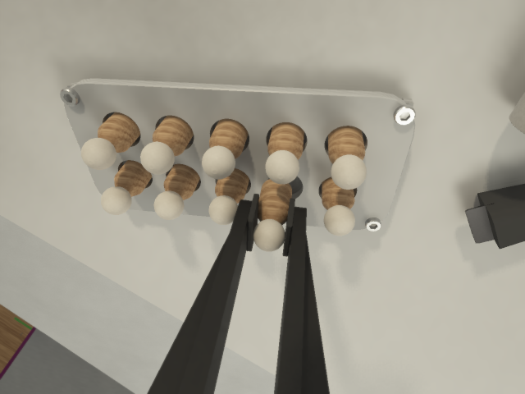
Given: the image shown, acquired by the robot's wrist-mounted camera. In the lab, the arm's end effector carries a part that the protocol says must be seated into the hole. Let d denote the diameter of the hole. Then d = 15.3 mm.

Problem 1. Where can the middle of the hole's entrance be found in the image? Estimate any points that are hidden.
(284, 186)
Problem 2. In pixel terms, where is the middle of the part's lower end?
(276, 189)
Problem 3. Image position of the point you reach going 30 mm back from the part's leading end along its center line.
(267, 244)
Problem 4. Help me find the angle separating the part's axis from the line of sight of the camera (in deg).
39 degrees
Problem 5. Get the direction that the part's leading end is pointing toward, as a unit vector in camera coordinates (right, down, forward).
[0.14, -0.63, 0.76]
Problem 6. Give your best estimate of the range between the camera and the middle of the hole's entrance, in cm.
13.9 cm
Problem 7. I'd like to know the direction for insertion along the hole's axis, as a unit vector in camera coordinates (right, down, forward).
[0.14, -0.63, 0.76]
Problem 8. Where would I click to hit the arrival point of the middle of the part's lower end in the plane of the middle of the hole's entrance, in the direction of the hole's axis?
(277, 185)
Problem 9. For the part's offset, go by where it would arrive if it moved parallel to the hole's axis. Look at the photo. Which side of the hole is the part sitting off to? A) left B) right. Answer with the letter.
A
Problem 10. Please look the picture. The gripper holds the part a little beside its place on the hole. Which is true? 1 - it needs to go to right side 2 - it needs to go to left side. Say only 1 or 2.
1
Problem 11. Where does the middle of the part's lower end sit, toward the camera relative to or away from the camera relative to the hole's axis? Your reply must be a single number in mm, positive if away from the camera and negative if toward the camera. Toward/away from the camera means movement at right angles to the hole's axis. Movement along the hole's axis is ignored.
0
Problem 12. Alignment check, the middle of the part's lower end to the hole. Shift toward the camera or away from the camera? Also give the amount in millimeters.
0 mm
